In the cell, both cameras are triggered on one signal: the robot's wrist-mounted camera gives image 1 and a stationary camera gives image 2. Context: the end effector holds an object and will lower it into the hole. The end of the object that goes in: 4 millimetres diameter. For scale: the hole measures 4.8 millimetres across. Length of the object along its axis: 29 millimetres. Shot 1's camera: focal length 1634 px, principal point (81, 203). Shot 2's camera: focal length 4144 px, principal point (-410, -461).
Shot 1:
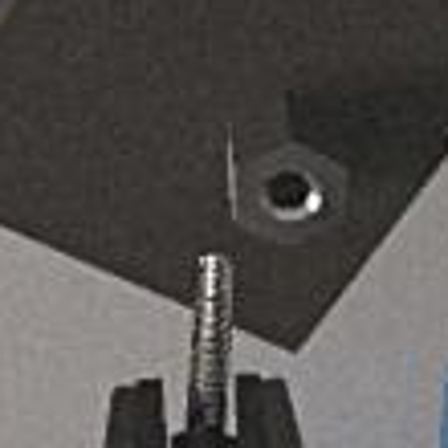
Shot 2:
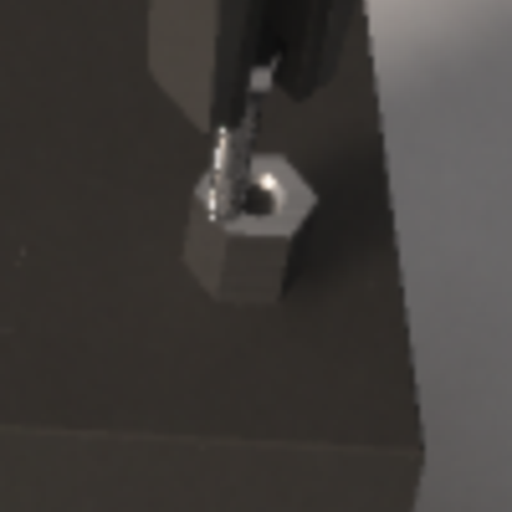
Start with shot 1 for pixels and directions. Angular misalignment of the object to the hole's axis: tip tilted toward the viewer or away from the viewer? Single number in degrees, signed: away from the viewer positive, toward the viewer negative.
-5
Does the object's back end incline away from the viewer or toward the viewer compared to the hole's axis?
away
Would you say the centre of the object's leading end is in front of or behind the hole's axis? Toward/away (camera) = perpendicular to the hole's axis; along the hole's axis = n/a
behind
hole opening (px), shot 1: (289, 195)
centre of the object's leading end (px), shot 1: (216, 266)
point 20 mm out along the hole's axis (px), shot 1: (307, 312)
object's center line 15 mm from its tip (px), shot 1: (209, 370)
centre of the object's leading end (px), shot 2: (225, 208)
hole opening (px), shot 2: (255, 194)
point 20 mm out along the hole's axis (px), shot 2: (279, 65)
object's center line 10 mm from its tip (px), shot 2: (234, 153)
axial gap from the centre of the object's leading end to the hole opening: 6.1 mm
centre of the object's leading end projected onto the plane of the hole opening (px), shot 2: (218, 246)
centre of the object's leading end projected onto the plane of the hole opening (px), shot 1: (214, 233)
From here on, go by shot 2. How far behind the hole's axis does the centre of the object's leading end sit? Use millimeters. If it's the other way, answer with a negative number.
-8.6
